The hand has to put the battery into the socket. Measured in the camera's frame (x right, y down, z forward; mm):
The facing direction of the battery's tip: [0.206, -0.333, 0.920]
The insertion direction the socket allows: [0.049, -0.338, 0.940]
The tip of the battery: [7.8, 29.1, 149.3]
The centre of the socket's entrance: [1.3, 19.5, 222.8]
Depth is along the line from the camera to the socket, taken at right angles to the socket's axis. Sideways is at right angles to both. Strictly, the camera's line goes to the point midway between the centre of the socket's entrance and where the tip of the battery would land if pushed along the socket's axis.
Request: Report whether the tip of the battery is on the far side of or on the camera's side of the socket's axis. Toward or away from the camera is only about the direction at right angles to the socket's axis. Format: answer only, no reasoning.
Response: Camera's side

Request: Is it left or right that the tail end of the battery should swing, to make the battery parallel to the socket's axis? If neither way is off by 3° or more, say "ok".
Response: Right

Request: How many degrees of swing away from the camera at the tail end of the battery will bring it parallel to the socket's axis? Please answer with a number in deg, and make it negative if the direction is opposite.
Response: -1

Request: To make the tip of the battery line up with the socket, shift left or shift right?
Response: Left
